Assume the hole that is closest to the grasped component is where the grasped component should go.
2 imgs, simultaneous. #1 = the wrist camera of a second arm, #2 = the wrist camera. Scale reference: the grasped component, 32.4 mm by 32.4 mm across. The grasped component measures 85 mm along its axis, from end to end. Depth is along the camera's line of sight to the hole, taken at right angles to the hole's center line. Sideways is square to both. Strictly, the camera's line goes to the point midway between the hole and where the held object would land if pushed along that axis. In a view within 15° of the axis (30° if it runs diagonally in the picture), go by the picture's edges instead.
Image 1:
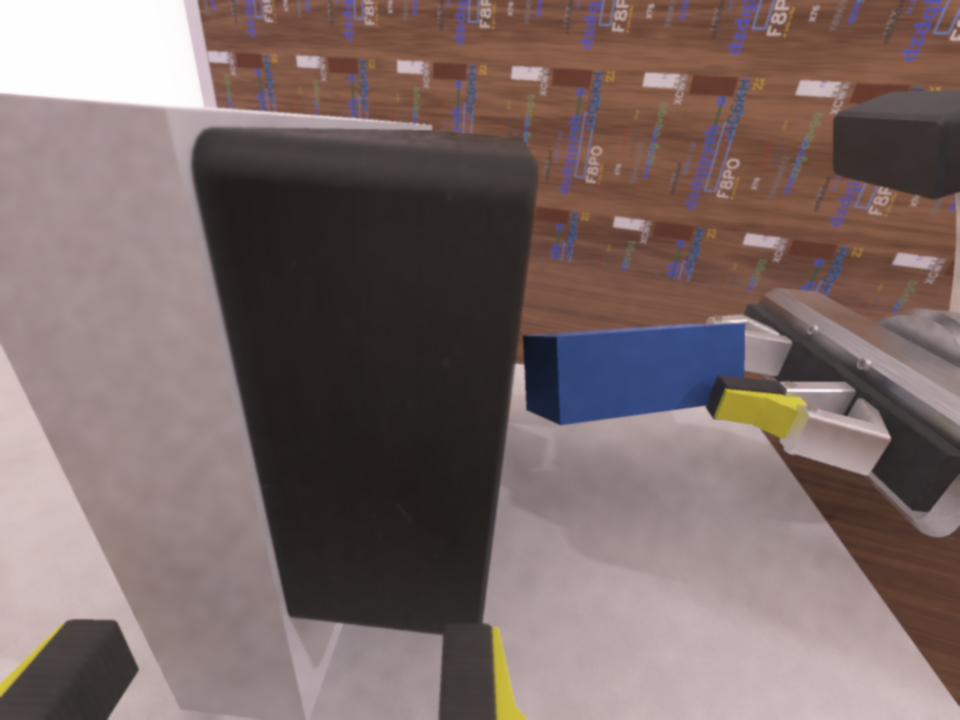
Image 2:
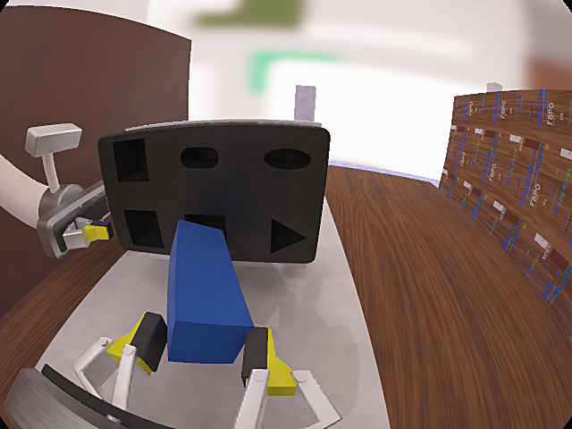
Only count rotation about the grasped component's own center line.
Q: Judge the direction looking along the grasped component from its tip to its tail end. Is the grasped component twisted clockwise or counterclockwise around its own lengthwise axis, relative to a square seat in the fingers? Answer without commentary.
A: Counterclockwise

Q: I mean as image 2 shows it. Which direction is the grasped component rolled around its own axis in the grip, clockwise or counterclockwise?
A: Clockwise

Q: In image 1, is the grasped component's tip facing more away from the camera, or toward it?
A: Toward
